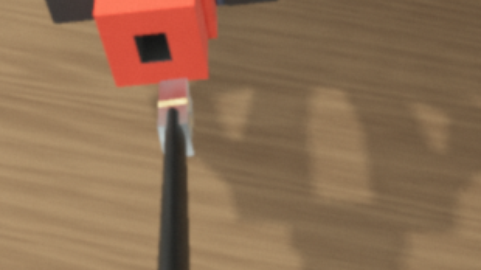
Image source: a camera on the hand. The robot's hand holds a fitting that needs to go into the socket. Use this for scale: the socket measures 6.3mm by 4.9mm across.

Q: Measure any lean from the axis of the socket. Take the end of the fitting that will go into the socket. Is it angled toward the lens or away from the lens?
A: Away from the lens

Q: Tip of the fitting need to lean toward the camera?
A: Yes

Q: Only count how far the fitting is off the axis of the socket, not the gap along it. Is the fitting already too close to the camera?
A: Yes

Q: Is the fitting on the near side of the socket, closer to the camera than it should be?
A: Yes

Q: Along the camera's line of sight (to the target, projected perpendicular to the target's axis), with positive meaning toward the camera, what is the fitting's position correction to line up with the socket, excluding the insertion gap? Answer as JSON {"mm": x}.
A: {"mm": -1.3}

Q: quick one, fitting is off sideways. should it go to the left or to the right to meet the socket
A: to the left

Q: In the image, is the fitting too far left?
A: No

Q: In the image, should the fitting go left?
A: Yes
